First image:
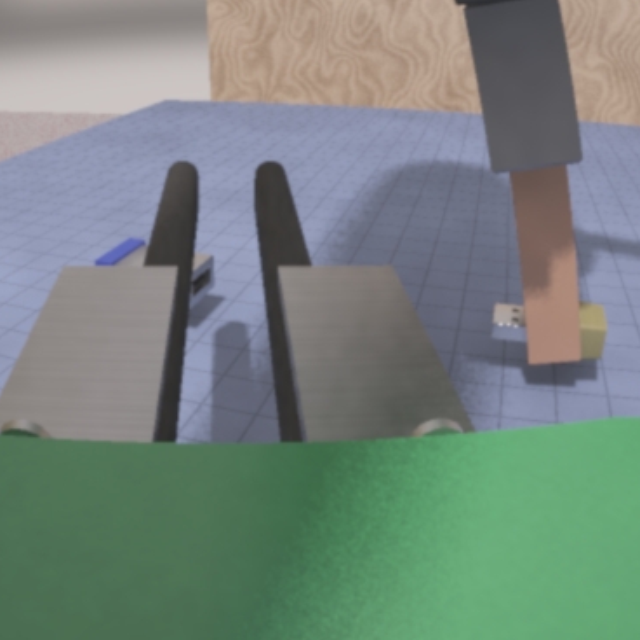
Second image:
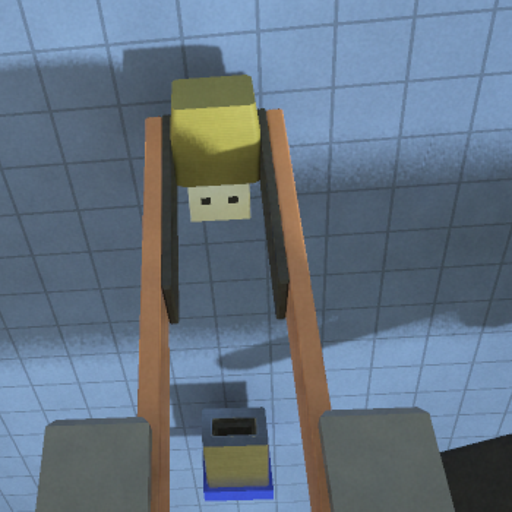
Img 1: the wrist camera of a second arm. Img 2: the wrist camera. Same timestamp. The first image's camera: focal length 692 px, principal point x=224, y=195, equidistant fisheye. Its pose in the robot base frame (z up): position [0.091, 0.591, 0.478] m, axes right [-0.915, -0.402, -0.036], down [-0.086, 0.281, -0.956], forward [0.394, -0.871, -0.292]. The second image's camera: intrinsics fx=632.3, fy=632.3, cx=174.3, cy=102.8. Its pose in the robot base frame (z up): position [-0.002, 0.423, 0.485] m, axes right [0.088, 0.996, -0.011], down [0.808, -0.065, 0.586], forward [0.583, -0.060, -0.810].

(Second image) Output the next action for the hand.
It's lined up and straight, so slide it straight in.
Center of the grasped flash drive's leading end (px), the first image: x=493, y=320
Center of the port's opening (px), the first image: x=201, y=281
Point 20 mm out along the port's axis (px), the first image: x=264, y=291
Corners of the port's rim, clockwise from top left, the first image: x=191, y=282, x=209, y=266, x=210, y=281, x=192, y=297
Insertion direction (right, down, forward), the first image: [-0.91, -0.09, 0.39]
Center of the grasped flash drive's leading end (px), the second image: x=220, y=212
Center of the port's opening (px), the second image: x=234, y=426
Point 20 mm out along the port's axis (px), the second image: x=231, y=387
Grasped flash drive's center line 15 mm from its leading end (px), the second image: x=216, y=156
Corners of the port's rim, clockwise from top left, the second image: x=211, y=418, x=255, y=417, x=257, y=434, x=212, y=436
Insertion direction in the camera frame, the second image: [0.09, 0.81, 0.58]
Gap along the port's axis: 84.7 mm
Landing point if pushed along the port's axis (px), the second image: x=234, y=427
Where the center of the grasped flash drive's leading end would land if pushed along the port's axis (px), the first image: x=201, y=281
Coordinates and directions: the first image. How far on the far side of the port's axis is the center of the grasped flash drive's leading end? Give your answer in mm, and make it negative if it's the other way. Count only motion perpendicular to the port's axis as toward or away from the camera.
-0.1
